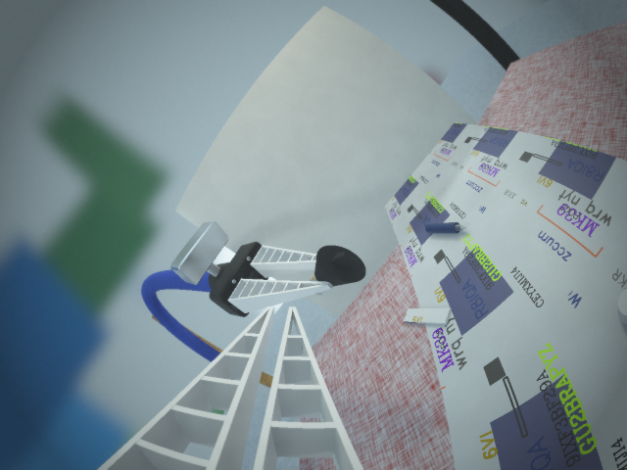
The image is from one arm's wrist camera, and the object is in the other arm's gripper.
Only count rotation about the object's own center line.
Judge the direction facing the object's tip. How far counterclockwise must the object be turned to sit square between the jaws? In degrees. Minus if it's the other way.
-8
